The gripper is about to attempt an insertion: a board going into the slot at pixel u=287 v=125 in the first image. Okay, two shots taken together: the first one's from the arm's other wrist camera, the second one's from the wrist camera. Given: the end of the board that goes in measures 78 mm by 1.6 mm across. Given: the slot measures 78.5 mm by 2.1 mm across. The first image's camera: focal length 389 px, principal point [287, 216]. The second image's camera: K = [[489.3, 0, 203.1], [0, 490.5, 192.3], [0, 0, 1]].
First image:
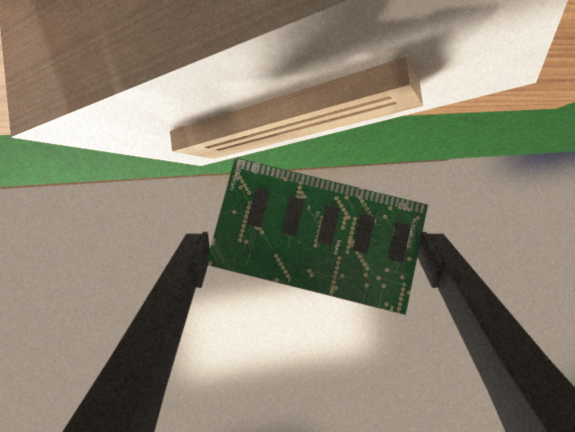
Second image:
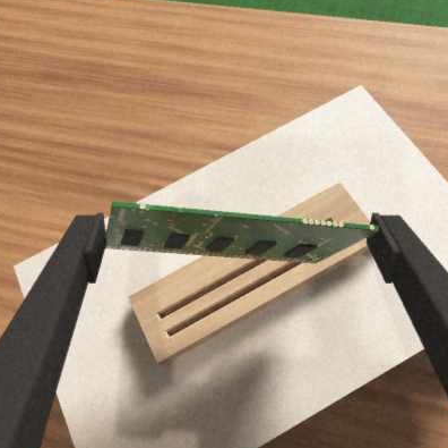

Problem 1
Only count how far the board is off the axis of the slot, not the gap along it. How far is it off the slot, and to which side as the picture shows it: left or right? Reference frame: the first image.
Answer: 13.8 mm to the right
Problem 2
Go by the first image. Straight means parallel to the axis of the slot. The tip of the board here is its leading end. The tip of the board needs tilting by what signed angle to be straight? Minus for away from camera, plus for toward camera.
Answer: +7°
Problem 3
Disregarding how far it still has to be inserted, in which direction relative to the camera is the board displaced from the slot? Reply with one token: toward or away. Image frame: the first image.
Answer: away
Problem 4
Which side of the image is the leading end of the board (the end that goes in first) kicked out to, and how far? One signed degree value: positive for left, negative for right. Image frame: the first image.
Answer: -21°
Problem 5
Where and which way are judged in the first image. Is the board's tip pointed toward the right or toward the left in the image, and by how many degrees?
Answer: Toward the right, 21°
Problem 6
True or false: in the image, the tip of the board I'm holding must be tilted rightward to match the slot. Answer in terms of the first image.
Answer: False
